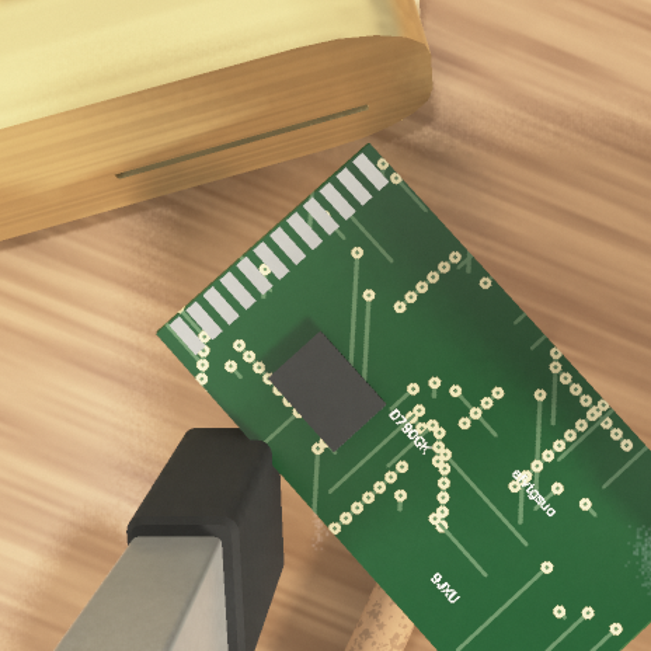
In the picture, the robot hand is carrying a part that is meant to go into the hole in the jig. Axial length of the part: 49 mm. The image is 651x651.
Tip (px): (263, 237)
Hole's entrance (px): (243, 141)
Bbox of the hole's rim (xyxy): [114, 104, 368, 179]
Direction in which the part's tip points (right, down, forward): [-0.67, -0.74, 0.06]
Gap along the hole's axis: 12.5 mm
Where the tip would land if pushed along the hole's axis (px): (227, 108)
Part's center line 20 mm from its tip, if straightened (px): (323, 450)
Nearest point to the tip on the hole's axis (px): (276, 259)

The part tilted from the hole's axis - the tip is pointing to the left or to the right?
Left

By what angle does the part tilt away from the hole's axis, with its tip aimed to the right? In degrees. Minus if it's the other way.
-26

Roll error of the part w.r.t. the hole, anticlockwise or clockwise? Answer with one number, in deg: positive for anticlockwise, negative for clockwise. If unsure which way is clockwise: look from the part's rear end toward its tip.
4

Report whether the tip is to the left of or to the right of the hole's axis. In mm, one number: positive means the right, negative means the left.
-0.6

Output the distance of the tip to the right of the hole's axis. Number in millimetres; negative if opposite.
-0.6

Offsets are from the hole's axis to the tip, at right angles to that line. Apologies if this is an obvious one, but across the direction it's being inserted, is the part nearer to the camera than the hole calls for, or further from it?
nearer

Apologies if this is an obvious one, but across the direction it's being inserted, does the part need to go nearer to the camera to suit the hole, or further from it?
further
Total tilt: 26°
